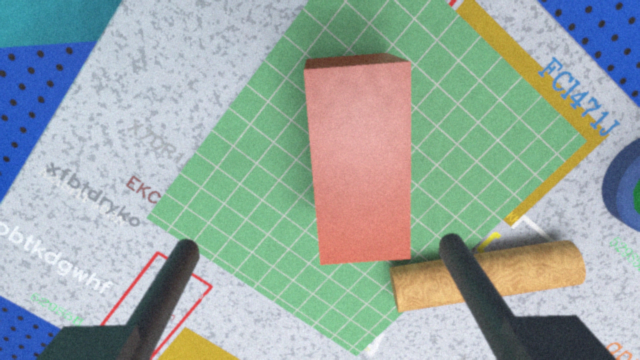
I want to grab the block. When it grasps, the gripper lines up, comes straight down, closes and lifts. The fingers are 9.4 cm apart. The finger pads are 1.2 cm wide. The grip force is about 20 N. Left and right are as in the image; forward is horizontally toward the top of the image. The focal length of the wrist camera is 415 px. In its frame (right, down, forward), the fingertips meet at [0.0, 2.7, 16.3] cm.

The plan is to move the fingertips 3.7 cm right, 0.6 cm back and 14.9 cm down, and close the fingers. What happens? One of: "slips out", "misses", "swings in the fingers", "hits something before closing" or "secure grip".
secure grip

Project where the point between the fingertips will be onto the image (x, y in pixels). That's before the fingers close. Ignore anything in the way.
[367, 154]

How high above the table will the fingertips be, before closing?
5.0 cm
